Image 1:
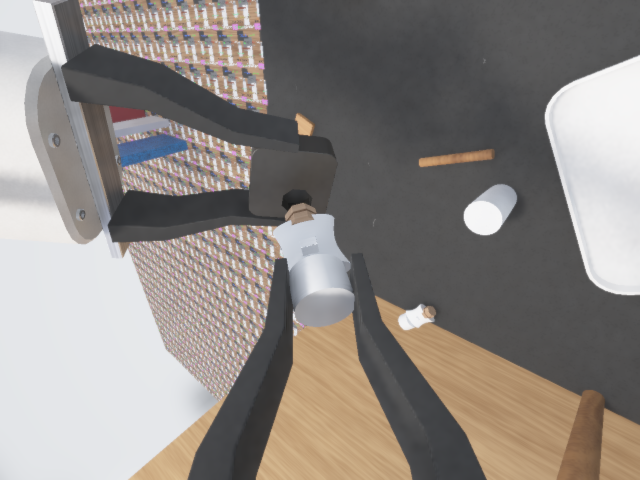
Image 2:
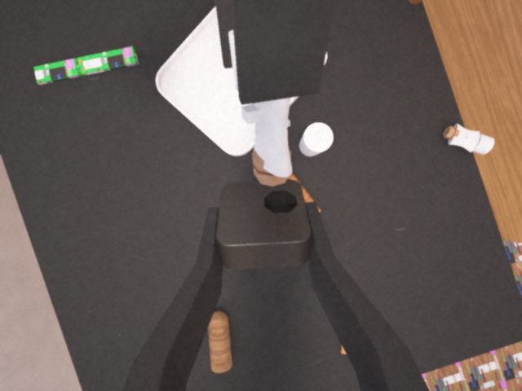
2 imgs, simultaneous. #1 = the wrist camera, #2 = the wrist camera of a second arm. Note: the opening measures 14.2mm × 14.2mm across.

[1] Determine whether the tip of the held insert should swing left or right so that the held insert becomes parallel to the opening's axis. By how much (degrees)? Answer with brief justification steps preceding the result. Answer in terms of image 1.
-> Tip at [300, 214]
50 mm back along its center line: [324, 304]
If it were straight, that would be at [313, 306]
The difference has a component of 11.8 px right
At about 2.92 px/mm, that's 11.8 / 2.92 = 4.0 mm
Its tail end leans asin(4.0 / 50) = 5° that way, so its tip points left
Answer: Right, 5°

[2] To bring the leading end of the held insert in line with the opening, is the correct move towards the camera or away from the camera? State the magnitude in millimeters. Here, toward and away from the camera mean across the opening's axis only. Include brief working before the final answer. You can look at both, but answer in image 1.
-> Image 1: tip at [300, 214], opening at [296, 201]
Image 2: tip at [272, 176], opening at [280, 201]
Let g be the gap along the axis, d the offset away from image 1's camera, and s the offset to the right in image 1
s ≈ 0.8 mm
In image 1 it looks 5.9 mm out along the axis: 0.6 g + 0.8 d = 5.9
In image 2 it looks -3.2 mm across the axis (right is positive): 0.94 d - 0.34 s = -3.2
Solving: g = 14.0 mm, d = -3.1 mm
Answer: Away, 3.1 mm

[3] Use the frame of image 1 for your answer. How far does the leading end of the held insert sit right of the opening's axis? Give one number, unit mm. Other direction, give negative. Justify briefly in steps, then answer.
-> Tip at [300, 214], opening at [296, 201]
Gap along the axis ≈ 13.8 mm
Pushed straight in, it lands at [298, 196]
Its miss has a component of 1.8 px right
Scale that way ≈ 2.09 px/mm
Offset = 1.8 / 2.09 = 0.9 mm
Answer: 0.9

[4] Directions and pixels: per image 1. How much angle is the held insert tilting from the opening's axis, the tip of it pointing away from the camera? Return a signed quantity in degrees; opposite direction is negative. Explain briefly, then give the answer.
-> If it were straight, the held insert would be seen about 39° from end-on
It's seen about 39° from end-on
Its tail end leans 39 - 39 = 0°
Answer: 0
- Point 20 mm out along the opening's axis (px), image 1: [300, 229]
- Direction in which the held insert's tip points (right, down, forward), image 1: [-0.21, -0.67, 0.72]
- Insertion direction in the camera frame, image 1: [-0.13, -0.68, 0.72]
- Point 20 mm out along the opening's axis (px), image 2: [280, 164]
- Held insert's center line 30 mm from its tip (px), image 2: [268, 103]
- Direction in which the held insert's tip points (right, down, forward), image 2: [0.07, 0.79, 0.61]
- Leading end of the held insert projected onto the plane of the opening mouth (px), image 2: [273, 201]
